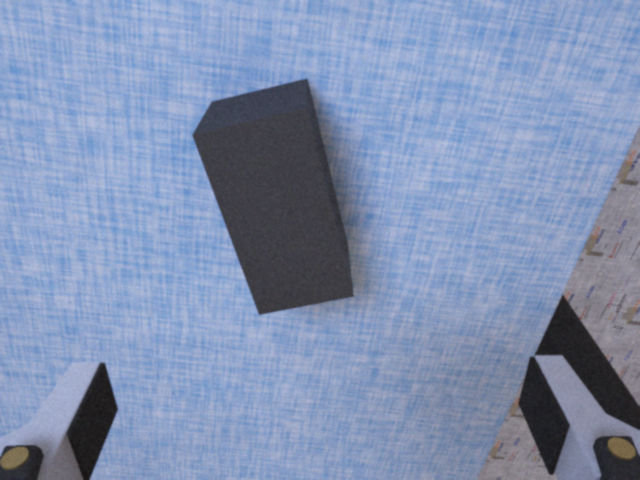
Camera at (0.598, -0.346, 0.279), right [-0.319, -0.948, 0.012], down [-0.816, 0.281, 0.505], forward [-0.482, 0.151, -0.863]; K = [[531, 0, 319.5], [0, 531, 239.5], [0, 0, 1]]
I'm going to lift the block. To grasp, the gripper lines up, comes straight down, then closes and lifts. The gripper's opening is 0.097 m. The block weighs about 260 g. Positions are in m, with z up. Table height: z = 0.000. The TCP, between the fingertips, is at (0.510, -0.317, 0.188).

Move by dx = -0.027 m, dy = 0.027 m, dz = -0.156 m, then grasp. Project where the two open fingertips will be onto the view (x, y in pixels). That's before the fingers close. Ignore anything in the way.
(189, 211) and (376, 208)

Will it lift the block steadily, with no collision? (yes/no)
yes
